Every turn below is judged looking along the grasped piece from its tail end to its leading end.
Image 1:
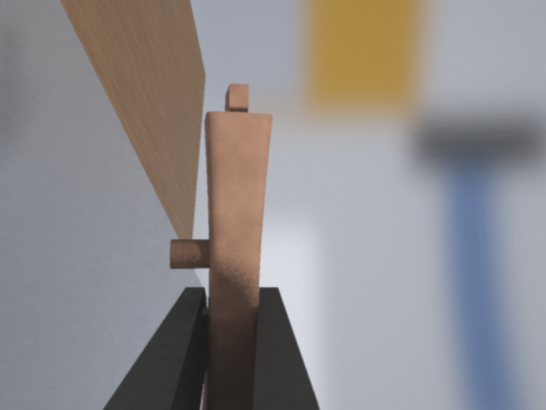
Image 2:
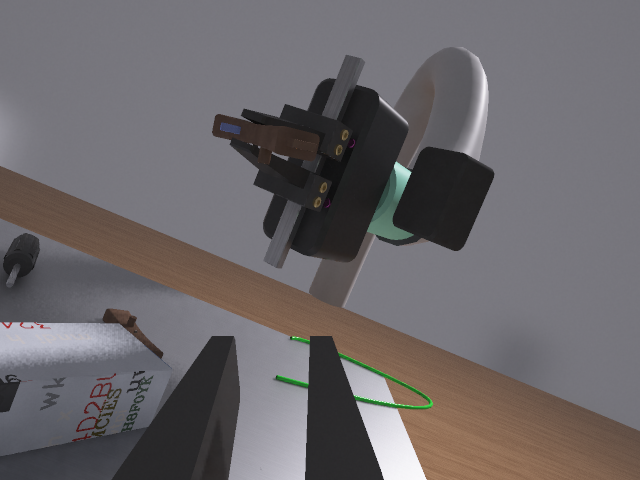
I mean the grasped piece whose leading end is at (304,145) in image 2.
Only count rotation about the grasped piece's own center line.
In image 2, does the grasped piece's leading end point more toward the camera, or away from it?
Toward

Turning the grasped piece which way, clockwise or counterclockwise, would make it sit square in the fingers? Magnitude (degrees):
10° counterclockwise
